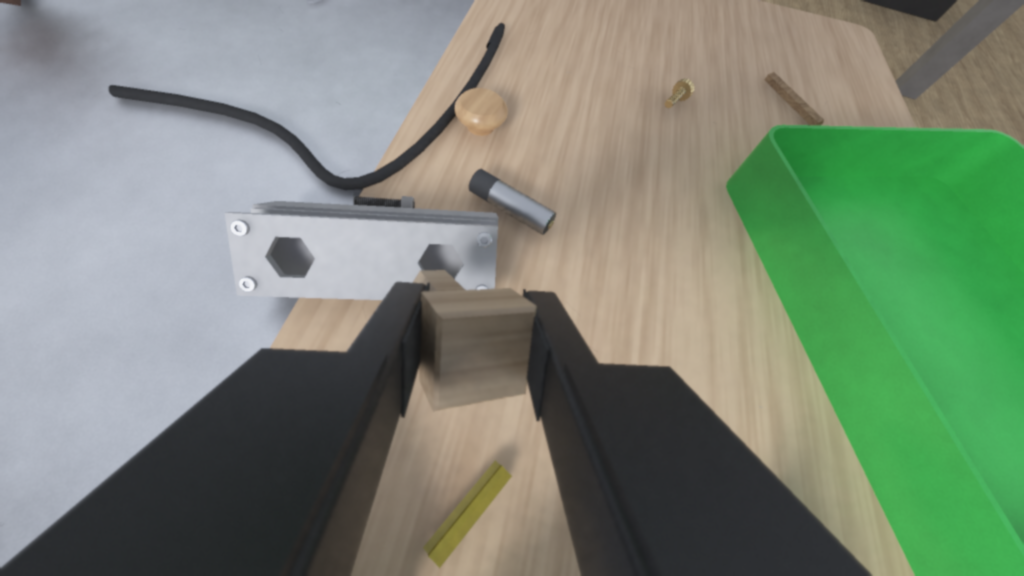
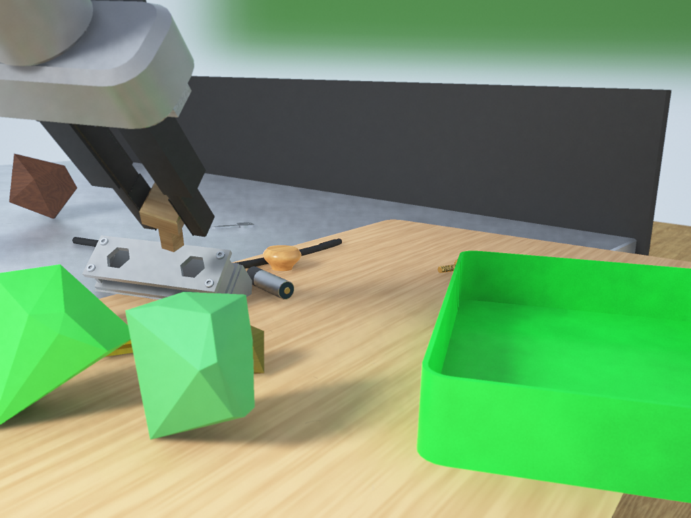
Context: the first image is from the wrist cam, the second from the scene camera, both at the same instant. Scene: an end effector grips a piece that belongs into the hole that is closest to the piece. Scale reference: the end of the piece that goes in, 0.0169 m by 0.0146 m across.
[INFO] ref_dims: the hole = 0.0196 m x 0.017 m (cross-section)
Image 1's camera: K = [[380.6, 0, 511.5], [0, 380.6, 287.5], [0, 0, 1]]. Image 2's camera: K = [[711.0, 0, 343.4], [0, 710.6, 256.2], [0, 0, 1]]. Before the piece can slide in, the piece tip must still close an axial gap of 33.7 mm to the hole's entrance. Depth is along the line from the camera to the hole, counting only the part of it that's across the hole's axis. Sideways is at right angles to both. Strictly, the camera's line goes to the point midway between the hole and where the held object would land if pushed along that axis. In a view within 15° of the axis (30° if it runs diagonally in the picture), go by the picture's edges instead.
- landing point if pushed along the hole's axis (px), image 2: (191, 268)
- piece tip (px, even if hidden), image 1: (431, 290)
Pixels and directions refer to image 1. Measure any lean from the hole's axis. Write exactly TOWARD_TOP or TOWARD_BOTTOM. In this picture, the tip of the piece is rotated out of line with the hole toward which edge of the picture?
TOWARD_TOP
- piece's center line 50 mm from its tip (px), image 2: (166, 202)
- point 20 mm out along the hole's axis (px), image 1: (436, 276)
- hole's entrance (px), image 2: (192, 266)
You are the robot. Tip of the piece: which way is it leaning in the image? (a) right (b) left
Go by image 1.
b
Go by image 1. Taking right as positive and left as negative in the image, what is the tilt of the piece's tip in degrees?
-20°
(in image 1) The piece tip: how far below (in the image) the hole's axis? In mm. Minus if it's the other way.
1
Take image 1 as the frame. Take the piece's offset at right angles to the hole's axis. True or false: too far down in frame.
True
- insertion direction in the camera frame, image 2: [0.20, 0.53, 0.82]
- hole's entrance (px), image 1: (440, 263)
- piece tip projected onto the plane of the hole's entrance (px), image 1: (440, 266)
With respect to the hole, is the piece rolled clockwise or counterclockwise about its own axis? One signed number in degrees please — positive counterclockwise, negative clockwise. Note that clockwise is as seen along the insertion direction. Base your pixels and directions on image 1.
-2
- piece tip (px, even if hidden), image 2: (172, 241)
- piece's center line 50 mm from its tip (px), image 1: (484, 356)
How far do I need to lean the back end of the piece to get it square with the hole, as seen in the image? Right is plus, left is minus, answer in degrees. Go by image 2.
-12°
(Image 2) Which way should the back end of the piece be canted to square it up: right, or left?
It should be canted left.
